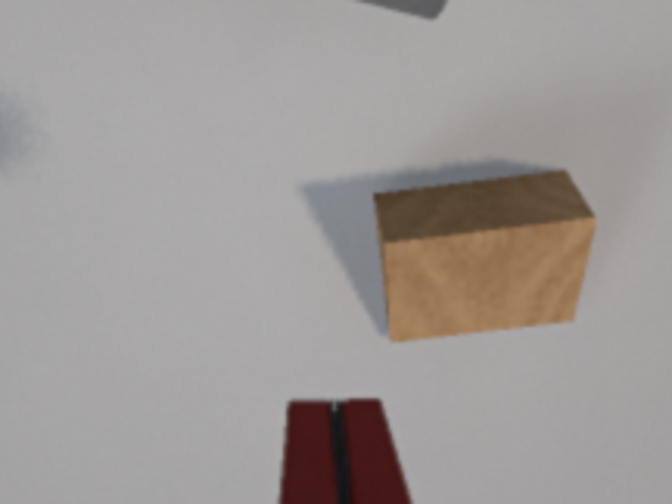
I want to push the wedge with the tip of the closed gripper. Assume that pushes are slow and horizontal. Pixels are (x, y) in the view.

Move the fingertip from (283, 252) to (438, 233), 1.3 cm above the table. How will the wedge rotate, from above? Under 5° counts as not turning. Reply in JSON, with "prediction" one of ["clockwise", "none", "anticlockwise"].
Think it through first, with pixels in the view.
In the view, it goes mostly right.
The center of mass is at (479, 254). Projected to the push's height, it's at (483, 265).
The push's line passes above the center of mass.
Pushing right, above the center of mass, turns it clockwise.
Answer: {"prediction": "clockwise"}
